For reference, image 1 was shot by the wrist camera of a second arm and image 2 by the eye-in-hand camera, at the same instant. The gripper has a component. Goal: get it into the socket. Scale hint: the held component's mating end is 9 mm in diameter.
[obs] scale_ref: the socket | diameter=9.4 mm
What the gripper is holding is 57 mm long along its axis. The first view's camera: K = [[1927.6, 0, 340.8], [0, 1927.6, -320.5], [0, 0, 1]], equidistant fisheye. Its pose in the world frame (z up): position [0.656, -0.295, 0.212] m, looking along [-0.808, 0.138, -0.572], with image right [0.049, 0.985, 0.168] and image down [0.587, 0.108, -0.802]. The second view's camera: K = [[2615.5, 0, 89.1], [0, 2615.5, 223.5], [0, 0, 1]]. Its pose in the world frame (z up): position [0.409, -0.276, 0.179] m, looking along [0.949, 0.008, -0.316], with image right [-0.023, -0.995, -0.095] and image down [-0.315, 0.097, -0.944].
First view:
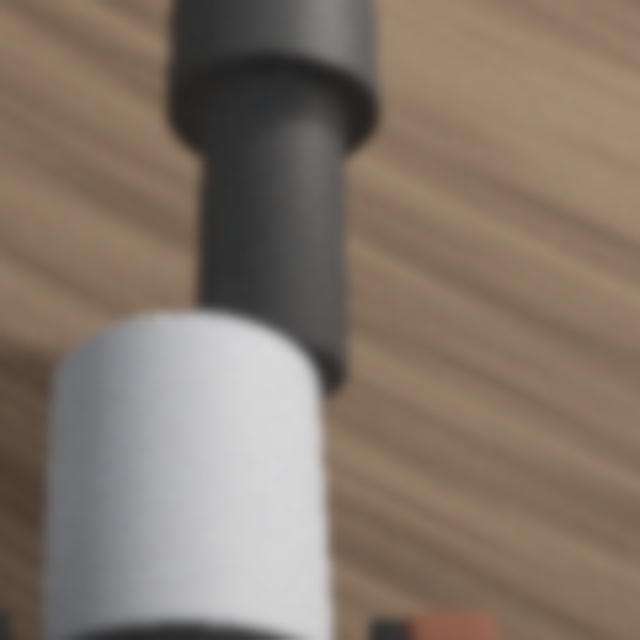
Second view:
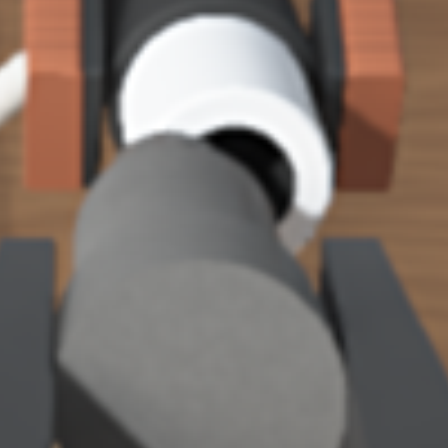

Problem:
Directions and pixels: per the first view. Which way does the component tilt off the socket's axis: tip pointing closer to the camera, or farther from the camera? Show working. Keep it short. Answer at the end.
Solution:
Tip at (271, 376)
20 mm back along its center line: (272, 97)
If it were straight, that would be at (262, 124)
The difference has a component of 28.7 px closer to the camera
At about 10.67 px/mm, that's 28.7 / 10.67 = 2.7 mm
Its back end leans asin(2.7 / 20) = 8° that way, so its tip points farther from the camera
Answer: farther

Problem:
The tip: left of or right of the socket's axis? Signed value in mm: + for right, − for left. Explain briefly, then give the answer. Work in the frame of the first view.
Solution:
Tip at (271, 376), socket at (184, 387)
Gap along the axis ≈ 0.7 mm
Pushed straight in, it lands at (272, 387)
Its miss has a component of 87.2 px right
Scale that way ≈ 17.65 px/mm
Offset = 87.2 / 17.65 = 4.9 mm
Answer: 4.9
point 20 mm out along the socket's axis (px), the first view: (185, 132)
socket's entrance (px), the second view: (233, 185)
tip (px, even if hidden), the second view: (167, 187)
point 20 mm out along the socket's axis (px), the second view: (256, 284)
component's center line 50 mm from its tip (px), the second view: (193, 370)
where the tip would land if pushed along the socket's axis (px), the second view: (166, 184)

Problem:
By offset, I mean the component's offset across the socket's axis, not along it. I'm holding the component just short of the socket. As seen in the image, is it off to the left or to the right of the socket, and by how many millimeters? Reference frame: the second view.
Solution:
To the left, 4.8 mm

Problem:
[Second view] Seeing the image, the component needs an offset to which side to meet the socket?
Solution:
The right
